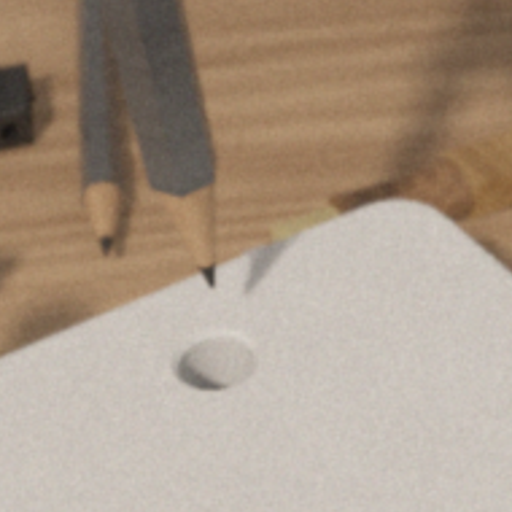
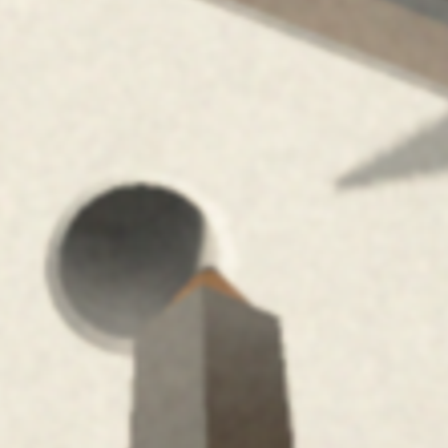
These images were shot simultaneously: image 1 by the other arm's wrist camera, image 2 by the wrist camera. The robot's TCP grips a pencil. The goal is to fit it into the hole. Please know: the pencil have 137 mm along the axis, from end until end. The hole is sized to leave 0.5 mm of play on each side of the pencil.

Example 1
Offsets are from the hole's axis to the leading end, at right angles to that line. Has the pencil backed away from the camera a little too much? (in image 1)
Yes

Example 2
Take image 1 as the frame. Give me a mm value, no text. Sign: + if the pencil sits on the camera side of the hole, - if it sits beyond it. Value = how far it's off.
-3.3

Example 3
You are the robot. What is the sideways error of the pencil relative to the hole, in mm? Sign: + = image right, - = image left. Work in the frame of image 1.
+0.9 mm

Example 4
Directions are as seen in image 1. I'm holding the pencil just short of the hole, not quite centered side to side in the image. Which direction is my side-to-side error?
Rightward.

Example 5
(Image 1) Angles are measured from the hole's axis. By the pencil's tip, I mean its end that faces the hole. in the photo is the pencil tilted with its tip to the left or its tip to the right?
right

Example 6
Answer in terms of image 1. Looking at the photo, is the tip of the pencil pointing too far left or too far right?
It's pointing too far right.

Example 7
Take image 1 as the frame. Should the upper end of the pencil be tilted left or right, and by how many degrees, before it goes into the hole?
Right, 4 degrees

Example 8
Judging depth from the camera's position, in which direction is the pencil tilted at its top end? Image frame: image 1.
Toward the camera's position
